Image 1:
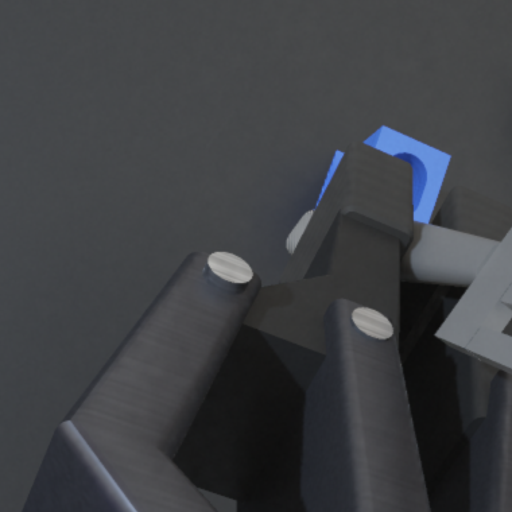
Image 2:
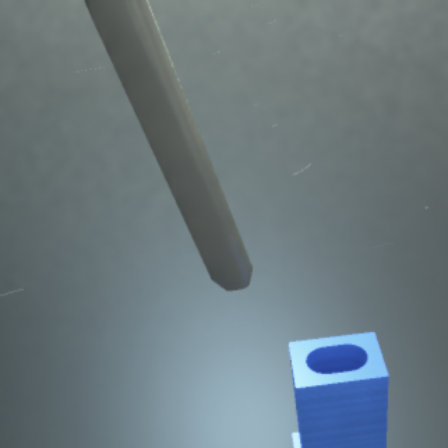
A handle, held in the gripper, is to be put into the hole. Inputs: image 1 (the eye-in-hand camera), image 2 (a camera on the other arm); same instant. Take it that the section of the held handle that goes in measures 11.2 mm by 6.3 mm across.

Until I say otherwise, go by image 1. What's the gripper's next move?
Swing the handle's tail end 4° right and 11° up in the image, pivoting on its leading end. Twist it 15° counterclockwise, as seen from its tail end. Shift the handle 25.5 mm right and 14.7 mm up in the image. Then guide it straight in.

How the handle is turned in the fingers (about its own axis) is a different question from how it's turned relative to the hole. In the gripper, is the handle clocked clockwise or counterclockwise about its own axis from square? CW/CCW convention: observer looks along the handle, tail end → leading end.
clockwise
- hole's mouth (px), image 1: (402, 184)
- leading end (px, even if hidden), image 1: (305, 233)
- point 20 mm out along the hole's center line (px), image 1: (431, 166)
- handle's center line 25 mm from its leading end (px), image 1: (325, 237)
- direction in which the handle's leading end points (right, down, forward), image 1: [-0.24, -0.08, 0.97]
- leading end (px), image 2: (237, 285)
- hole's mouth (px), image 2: (336, 358)
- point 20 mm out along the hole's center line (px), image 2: (333, 291)
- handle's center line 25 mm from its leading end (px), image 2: (198, 195)
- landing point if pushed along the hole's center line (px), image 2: (243, 323)
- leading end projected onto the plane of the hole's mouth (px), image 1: (292, 242)
